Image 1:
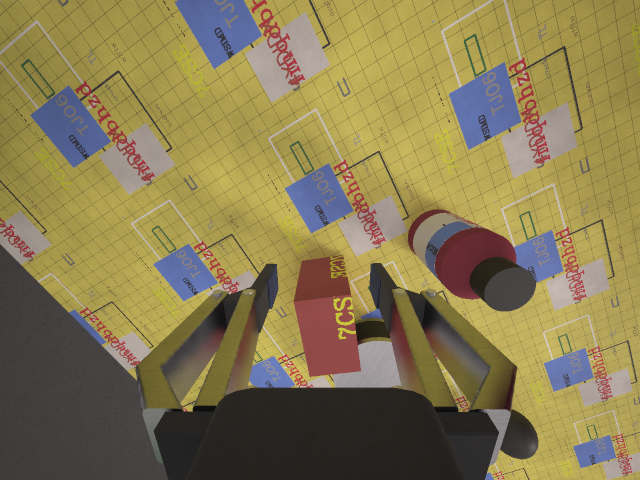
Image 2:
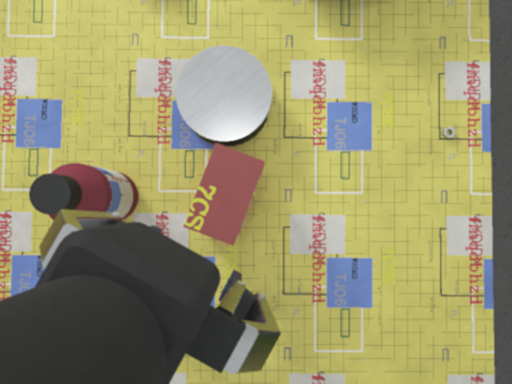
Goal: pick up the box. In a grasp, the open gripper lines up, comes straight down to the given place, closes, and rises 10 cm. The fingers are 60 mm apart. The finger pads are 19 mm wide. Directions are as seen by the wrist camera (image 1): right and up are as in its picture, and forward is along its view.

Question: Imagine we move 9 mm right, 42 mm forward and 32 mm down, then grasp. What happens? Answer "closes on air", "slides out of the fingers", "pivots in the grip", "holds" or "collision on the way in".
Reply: holds
